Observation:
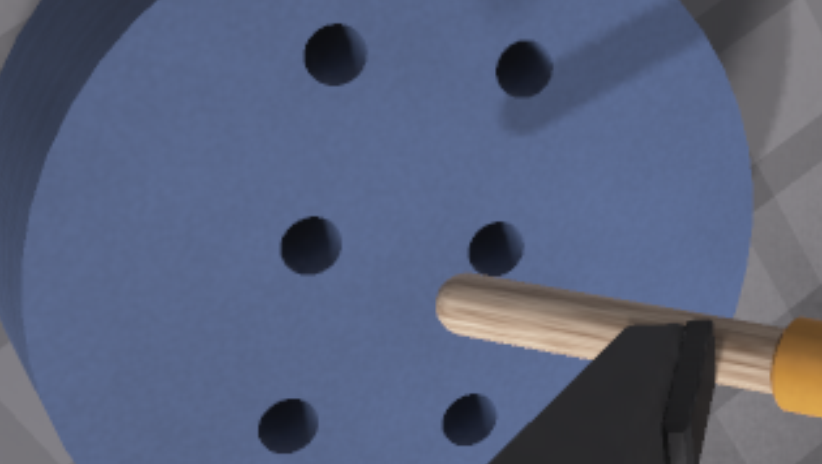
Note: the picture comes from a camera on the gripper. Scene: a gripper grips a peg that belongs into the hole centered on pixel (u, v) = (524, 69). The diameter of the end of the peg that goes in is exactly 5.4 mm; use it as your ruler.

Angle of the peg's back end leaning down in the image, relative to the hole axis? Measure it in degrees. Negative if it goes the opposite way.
-1
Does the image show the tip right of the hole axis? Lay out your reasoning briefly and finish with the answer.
Tip at (441, 299), hole at (524, 69)
Gap along the axis ≈ 17.6 mm
Pushed straight in, it lands at (373, 231)
Its miss has a component of 167.8 px left
Scale that way ≈ 10.53 px/mm
Offset = 167.8 / 10.53 = 15.9 mm
Answer: No
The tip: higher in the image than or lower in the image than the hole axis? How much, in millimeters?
12.8 mm lower
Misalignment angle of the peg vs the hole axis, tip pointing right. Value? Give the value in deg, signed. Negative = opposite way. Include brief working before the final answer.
Tip at (441, 299)
30 mm back along its center line: (756, 357)
If it were straight, that would be at (587, 445)
The difference has a component of 208.4 px right
At about 12.22 px/mm, that's 208.4 / 12.22 = 17.1 mm
Its back end leans asin(17.1 / 30) = 35° that way, so its tip points left
Answer: -35
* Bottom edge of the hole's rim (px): (527, 97)
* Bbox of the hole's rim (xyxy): [495, 39, 552, 98]
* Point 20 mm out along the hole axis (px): (615, 131)
